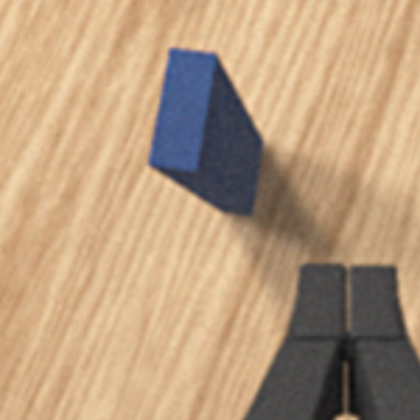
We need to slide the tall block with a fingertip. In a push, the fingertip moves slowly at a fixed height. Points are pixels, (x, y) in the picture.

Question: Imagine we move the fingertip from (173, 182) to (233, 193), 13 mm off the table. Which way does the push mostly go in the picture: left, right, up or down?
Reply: right

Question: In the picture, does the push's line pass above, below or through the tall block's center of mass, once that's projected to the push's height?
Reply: Below it

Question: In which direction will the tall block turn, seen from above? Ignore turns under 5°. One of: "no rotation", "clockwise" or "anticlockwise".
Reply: anticlockwise
